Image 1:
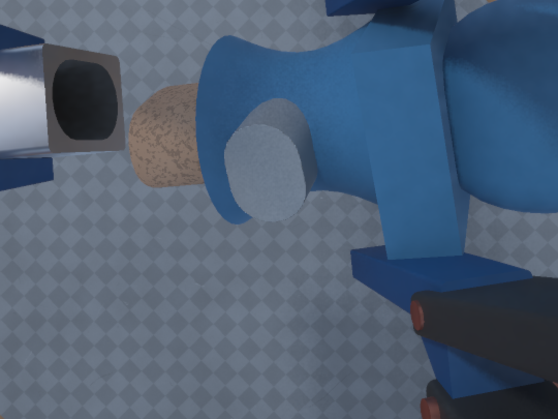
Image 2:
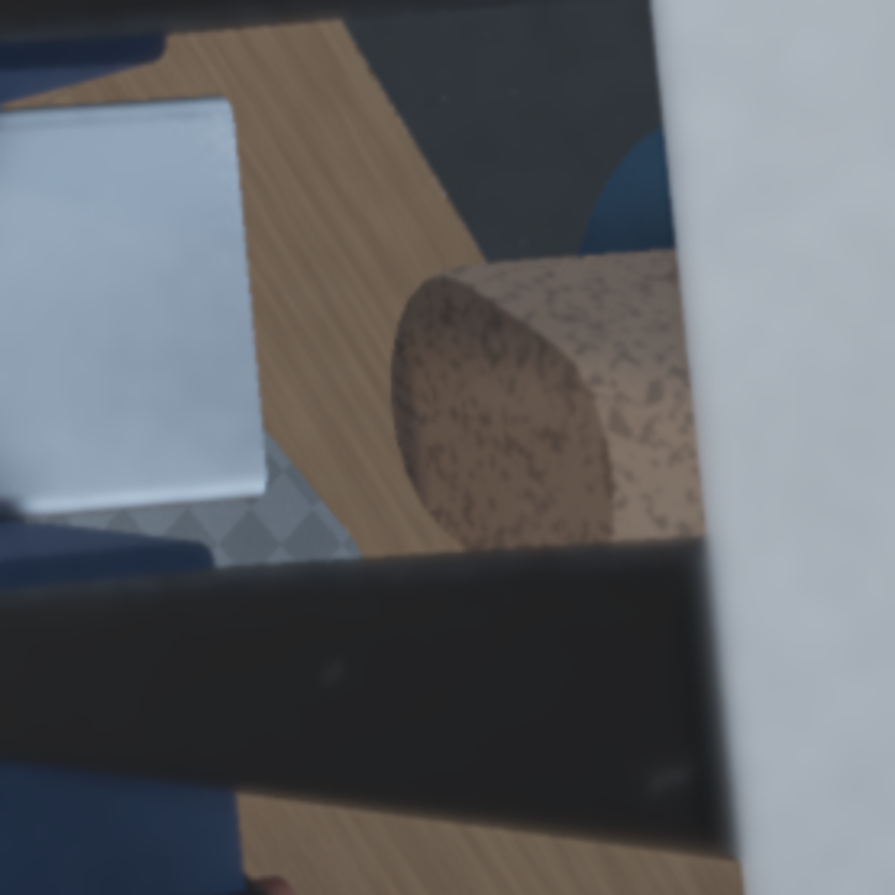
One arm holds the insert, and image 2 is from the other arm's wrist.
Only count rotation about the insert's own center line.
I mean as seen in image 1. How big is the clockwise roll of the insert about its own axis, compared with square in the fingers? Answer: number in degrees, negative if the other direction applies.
-20
